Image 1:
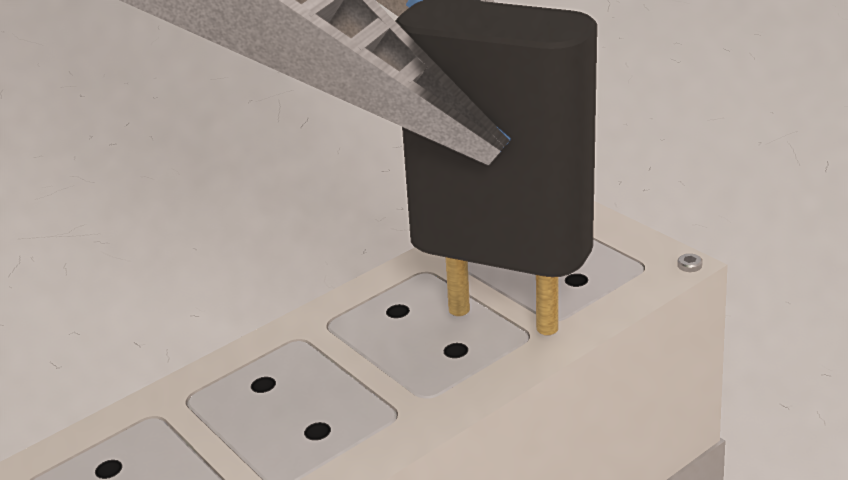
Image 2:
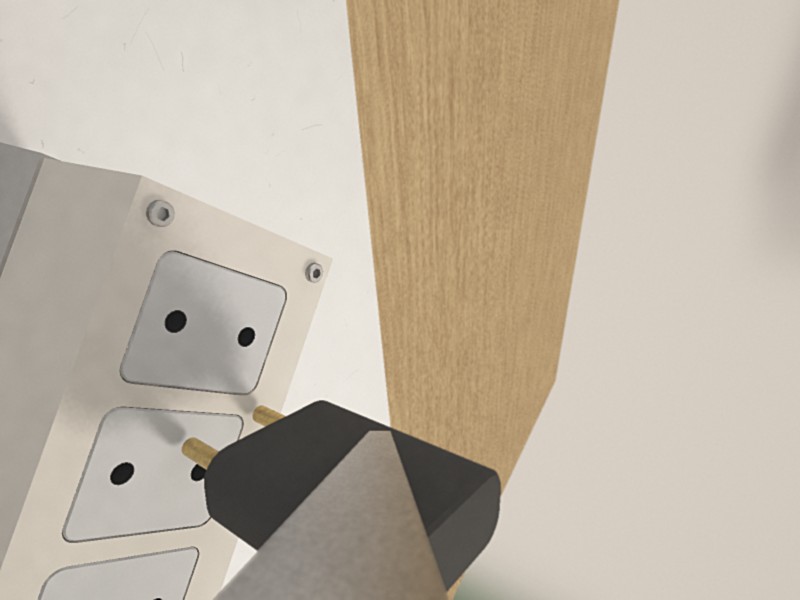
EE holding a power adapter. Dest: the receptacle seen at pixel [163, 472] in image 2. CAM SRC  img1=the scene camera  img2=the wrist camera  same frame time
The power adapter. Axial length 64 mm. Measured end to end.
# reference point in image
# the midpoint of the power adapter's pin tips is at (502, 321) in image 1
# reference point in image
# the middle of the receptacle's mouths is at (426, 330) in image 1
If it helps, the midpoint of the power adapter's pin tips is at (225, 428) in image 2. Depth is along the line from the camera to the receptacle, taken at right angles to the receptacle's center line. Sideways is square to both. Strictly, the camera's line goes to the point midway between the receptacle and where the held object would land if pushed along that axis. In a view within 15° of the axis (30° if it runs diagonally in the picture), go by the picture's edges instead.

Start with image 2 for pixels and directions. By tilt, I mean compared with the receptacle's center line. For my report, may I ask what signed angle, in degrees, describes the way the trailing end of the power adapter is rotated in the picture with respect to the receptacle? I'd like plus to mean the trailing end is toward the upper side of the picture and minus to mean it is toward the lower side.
+3°
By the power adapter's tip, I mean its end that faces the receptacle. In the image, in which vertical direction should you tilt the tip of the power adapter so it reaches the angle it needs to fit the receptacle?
Up
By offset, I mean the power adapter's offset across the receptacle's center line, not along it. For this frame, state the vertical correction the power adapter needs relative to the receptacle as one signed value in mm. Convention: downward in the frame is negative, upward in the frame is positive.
-15.0 mm
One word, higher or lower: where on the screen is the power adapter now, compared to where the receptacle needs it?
higher
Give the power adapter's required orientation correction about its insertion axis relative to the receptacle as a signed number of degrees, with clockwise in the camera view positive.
27°
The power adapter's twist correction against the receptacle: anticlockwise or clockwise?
The twist correction is clockwise.
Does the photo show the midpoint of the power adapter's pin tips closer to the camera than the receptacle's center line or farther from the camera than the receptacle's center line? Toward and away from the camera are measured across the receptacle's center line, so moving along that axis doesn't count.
Farther
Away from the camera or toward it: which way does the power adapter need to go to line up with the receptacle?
toward
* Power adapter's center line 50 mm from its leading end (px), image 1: (496, 92)
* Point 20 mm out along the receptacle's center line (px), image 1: (415, 248)
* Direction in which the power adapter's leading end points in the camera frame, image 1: [0.06, 0.85, 0.52]
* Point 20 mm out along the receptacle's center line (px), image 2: (214, 513)
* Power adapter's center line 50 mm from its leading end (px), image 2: (388, 516)
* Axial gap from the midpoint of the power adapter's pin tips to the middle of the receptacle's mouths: 1.9 mm
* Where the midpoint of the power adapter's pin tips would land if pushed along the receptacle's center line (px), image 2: (221, 425)
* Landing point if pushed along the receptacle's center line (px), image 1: (503, 328)
